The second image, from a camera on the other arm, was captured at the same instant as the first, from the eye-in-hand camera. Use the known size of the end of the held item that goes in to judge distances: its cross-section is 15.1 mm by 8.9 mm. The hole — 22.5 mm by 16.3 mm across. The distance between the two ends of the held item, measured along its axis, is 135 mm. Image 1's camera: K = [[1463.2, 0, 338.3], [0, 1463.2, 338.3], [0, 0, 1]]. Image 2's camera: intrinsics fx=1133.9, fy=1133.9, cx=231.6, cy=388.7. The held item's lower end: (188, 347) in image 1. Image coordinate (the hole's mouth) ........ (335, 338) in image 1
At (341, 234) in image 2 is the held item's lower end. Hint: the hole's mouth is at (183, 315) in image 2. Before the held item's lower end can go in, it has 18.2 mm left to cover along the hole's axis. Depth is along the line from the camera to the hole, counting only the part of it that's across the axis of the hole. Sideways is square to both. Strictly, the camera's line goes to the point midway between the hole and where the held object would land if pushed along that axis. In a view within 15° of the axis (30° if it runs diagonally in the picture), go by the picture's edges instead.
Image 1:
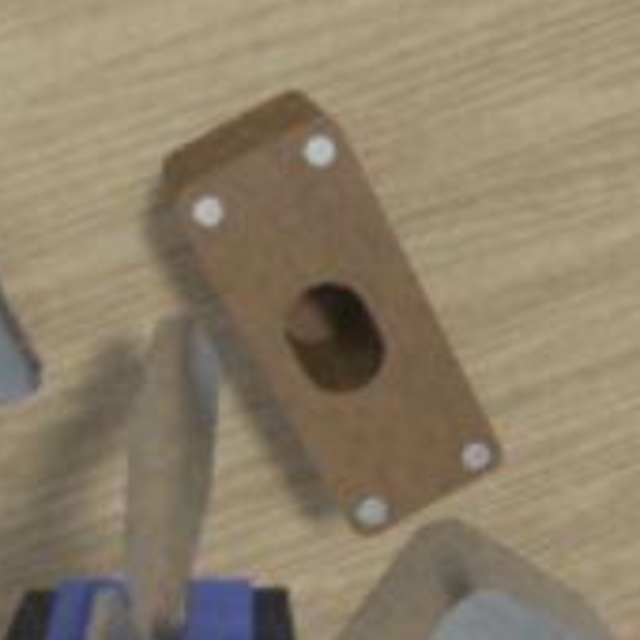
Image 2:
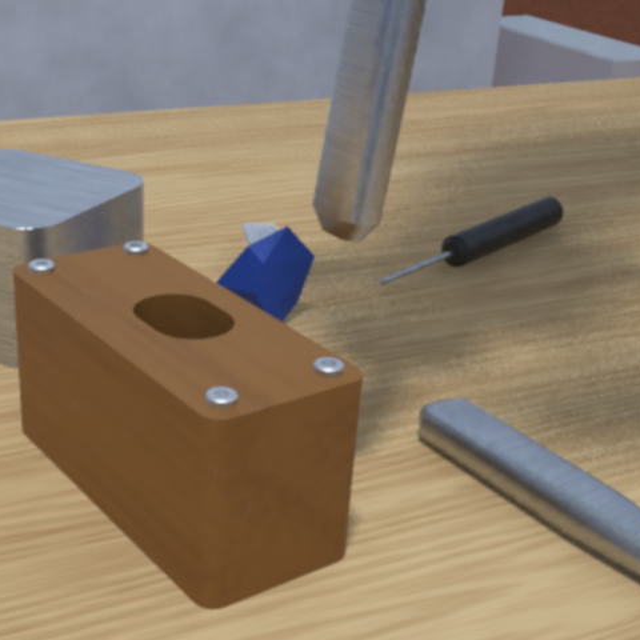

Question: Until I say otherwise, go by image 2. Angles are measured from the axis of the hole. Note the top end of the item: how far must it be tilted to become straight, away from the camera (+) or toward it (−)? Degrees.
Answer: -4.2°
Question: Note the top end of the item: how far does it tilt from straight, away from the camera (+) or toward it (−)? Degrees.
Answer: 4.2°
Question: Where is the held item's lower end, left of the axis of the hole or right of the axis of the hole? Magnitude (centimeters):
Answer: Right, 2.91 cm
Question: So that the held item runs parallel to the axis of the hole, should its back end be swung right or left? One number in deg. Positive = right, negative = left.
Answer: -6.4
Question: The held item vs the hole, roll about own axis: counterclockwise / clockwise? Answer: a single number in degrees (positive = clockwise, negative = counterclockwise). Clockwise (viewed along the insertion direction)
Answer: 2.8
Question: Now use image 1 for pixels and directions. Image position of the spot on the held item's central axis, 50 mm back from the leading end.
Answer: (170, 472)
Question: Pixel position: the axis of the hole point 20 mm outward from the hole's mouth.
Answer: (354, 371)
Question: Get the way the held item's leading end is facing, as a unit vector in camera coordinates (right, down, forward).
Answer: [-0.05, -0.34, 0.94]
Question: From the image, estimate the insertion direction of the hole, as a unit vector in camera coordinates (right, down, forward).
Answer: [-0.17, -0.29, 0.94]
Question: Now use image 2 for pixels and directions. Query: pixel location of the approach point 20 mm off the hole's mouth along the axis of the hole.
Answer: (185, 216)
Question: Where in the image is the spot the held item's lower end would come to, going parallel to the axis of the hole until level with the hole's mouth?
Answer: (334, 324)
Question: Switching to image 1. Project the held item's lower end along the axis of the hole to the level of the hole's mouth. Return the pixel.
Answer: (180, 318)
